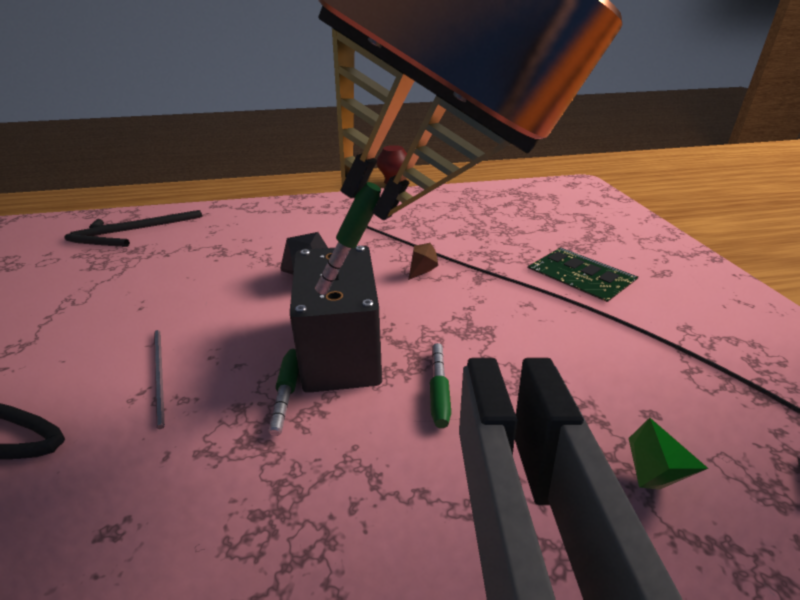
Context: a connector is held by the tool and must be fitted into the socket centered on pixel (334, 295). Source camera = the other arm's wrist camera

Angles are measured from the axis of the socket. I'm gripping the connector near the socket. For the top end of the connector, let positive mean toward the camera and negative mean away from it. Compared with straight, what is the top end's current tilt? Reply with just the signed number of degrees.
6
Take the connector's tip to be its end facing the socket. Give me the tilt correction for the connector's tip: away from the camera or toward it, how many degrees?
Toward the camera, 6°
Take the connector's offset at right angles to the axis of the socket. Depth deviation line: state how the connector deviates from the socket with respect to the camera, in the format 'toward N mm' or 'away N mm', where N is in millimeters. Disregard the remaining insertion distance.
toward 10.5 mm
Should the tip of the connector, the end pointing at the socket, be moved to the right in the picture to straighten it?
Yes
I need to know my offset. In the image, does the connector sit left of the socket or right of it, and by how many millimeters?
Left of it, 6.4 mm
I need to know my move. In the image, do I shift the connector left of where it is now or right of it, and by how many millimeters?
Right of it, 6.4 mm
